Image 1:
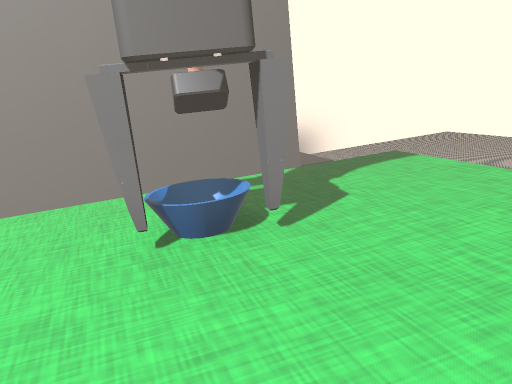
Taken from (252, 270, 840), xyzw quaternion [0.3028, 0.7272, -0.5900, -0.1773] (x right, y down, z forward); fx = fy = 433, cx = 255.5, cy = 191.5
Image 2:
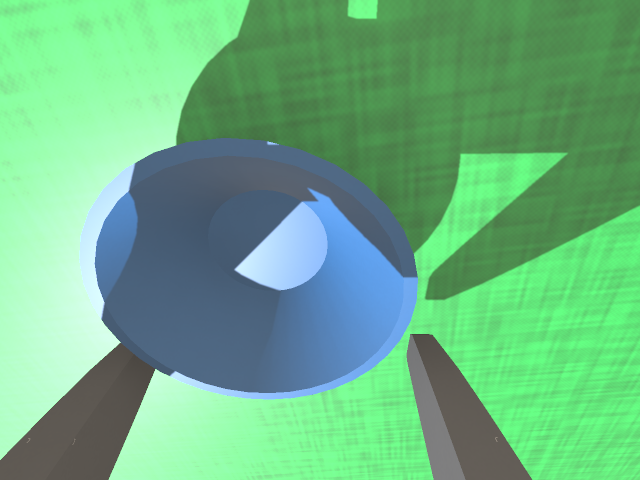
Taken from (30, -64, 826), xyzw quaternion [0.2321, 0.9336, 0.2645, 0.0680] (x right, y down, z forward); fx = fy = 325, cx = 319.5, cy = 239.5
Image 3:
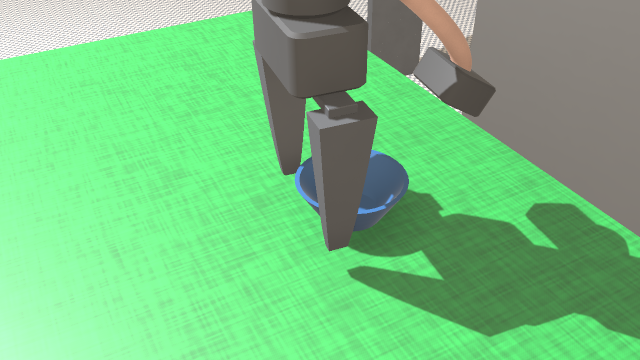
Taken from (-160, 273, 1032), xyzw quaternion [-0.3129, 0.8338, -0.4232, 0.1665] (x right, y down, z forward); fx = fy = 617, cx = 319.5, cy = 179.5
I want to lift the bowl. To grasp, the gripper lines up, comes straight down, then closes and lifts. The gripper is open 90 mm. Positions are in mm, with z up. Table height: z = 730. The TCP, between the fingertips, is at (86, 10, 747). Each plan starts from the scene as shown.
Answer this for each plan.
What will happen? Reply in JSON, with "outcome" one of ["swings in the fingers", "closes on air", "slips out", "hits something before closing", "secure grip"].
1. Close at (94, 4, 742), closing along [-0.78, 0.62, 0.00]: {"outcome": "slips out"}
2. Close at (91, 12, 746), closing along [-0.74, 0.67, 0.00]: {"outcome": "slips out"}
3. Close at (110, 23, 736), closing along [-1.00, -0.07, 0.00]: {"outcome": "hits something before closing"}
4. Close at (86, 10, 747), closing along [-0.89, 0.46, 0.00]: {"outcome": "slips out"}
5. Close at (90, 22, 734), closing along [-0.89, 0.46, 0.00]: {"outcome": "slips out"}
